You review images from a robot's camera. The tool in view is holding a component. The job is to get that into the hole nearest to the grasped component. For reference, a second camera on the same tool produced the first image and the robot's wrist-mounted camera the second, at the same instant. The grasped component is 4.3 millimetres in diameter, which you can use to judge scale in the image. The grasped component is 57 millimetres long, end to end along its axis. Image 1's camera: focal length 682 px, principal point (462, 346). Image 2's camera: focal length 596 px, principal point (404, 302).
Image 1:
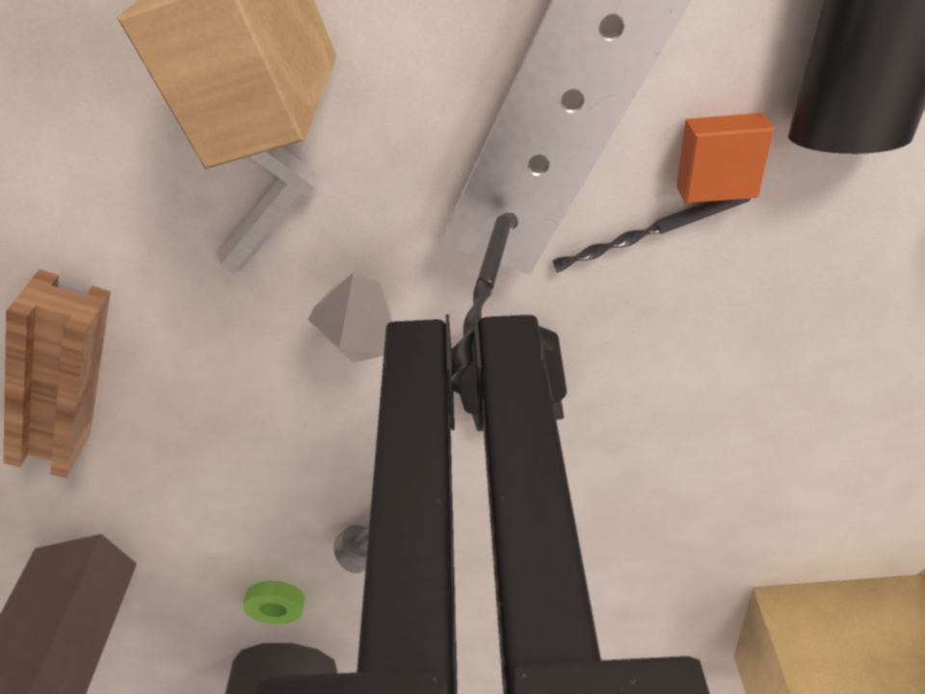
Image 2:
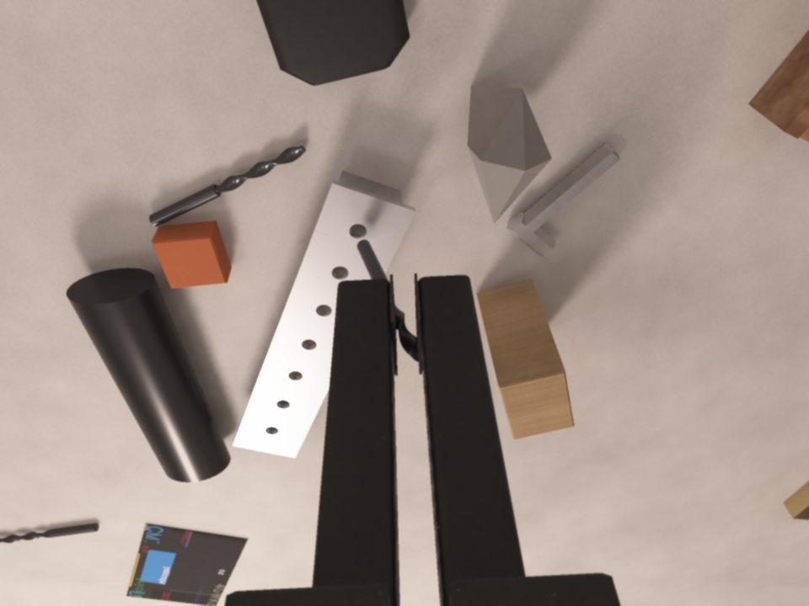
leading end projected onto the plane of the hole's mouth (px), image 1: (503, 213)
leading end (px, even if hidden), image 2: (363, 245)
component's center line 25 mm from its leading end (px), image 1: (485, 284)
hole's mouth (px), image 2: (358, 231)

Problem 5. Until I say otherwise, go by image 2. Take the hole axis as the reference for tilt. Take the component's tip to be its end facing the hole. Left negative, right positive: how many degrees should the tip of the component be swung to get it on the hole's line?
12.6°

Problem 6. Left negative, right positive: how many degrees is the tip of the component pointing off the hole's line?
-12.6°
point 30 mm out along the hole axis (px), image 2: (357, 290)
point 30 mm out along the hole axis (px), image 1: (515, 289)

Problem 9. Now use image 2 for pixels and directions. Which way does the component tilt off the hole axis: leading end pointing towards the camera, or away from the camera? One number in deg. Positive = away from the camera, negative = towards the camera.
+5.9

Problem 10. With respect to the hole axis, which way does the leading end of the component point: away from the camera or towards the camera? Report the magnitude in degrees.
5.9° away
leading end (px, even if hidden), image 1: (503, 221)
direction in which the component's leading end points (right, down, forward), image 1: [0.22, -0.71, 0.67]

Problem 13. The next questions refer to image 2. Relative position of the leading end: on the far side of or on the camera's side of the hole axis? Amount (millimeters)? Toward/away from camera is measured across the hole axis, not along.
2.4 mm to the far side
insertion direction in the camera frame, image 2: [-0.06, -0.64, 0.77]
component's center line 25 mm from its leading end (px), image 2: (382, 286)

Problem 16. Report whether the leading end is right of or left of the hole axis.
right

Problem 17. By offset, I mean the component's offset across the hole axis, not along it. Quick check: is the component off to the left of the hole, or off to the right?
It's off to the right.
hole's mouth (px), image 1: (508, 221)
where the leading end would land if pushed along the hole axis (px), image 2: (363, 237)
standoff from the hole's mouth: 4.1 mm

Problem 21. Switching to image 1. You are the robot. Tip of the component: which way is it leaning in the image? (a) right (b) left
a
